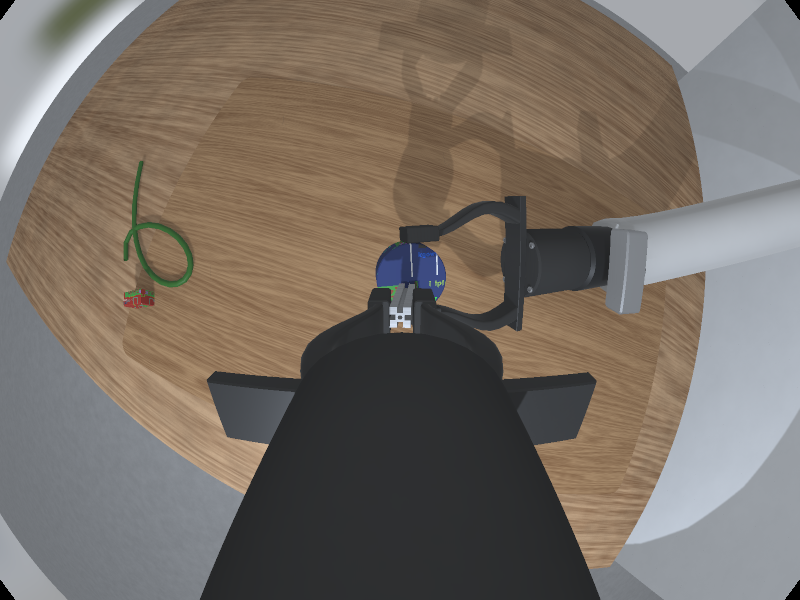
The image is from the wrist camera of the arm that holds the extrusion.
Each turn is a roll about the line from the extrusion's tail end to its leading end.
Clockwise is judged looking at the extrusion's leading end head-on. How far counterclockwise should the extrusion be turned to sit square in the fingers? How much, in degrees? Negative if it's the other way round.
0

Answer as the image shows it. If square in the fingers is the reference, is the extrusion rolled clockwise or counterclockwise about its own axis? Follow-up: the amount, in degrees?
0 deg
